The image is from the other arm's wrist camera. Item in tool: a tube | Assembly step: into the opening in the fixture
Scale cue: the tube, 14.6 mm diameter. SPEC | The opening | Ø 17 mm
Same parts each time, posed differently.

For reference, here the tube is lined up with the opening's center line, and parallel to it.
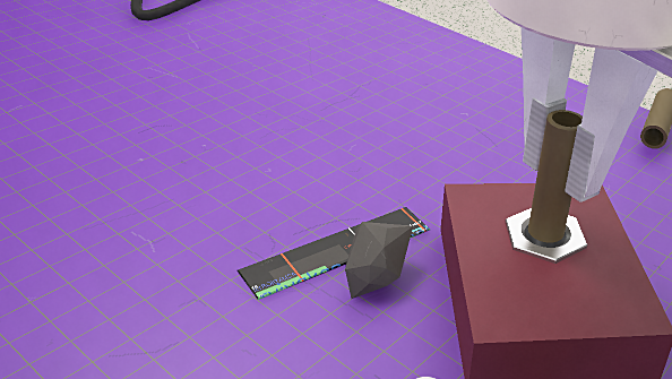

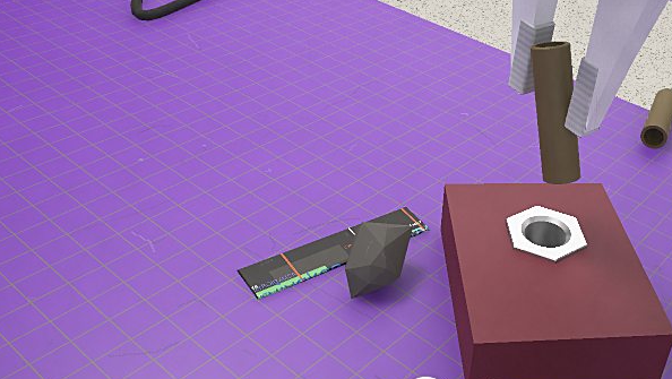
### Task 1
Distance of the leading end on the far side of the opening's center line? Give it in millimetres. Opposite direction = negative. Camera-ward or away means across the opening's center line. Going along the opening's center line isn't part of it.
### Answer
3

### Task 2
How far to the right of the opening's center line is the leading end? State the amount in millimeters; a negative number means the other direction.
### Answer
2

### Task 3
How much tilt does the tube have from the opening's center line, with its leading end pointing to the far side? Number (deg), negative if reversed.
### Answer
-14
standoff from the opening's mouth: 24 mm

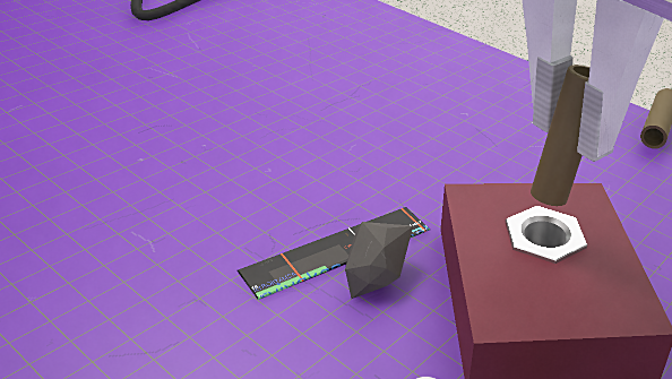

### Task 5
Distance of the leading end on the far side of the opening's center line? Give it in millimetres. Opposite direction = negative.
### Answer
-1

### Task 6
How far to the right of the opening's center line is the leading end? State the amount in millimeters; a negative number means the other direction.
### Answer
-1

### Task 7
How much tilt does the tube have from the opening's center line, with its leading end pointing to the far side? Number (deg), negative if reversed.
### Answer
-7
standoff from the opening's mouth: 18 mm

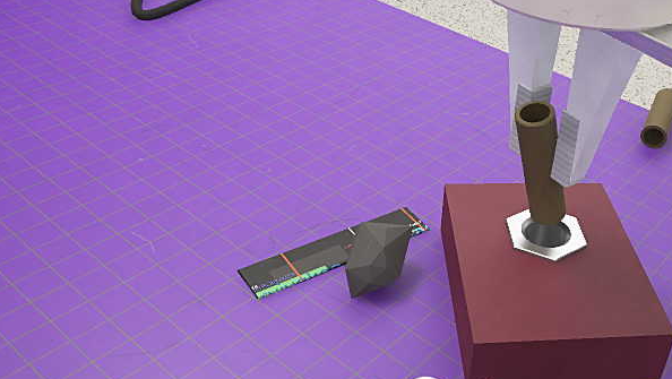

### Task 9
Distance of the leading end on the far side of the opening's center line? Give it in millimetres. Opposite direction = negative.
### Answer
6

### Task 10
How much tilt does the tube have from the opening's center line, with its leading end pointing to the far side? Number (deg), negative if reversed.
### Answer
12
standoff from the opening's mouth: 5 mm

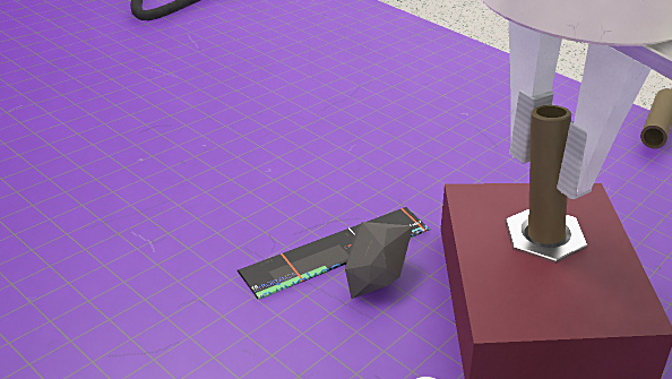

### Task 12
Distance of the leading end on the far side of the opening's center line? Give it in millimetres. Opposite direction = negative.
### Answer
-5

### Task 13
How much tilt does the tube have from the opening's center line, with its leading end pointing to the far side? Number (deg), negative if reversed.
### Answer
-6
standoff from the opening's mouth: 2 mm

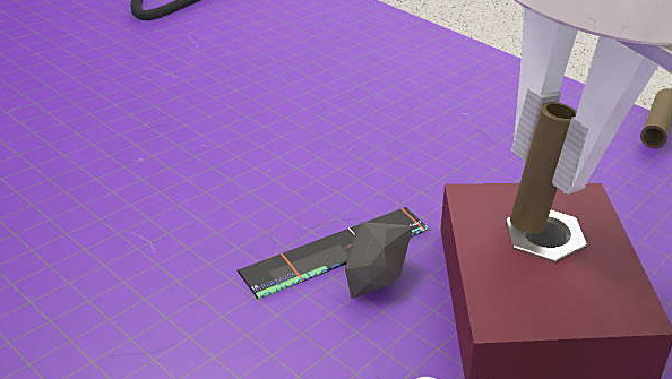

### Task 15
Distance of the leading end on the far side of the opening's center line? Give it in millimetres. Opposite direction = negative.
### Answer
2

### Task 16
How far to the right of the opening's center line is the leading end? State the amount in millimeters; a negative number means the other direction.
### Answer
-8

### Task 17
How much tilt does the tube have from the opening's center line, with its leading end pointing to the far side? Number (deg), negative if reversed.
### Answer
-2
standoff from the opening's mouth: 1 mm

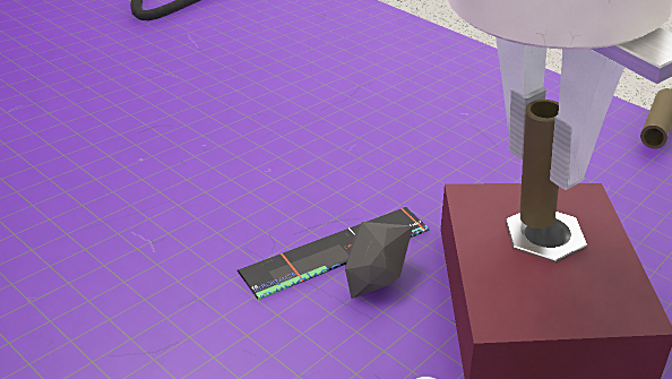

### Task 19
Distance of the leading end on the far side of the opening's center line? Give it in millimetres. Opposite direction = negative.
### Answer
5

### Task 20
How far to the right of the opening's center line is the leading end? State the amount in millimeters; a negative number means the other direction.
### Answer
-4

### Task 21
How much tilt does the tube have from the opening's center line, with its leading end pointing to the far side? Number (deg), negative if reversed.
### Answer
5
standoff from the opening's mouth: 3 mm
